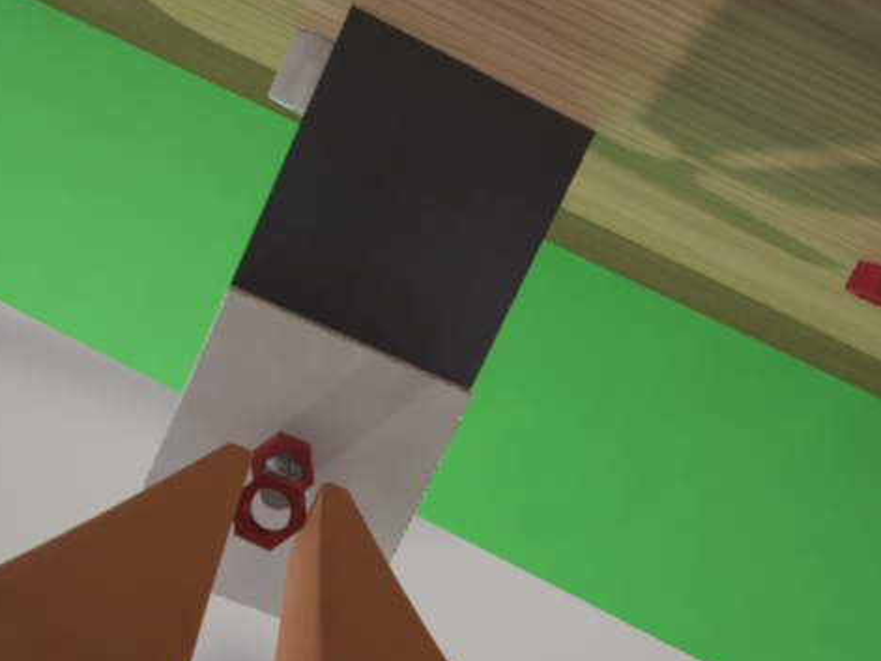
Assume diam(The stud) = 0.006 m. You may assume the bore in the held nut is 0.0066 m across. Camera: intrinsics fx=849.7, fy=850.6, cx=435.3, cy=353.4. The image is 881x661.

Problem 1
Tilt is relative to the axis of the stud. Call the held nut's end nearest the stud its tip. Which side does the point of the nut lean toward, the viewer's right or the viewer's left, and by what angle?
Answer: The viewer's right, 10°
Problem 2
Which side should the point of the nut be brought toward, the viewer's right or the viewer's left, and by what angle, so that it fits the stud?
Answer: The viewer's left, 10°
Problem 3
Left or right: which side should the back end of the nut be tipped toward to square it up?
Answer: Right
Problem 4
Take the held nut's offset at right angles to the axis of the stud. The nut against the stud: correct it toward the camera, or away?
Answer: toward the camera
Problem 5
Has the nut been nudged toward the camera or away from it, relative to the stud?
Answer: Away from it
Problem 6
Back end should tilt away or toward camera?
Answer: away
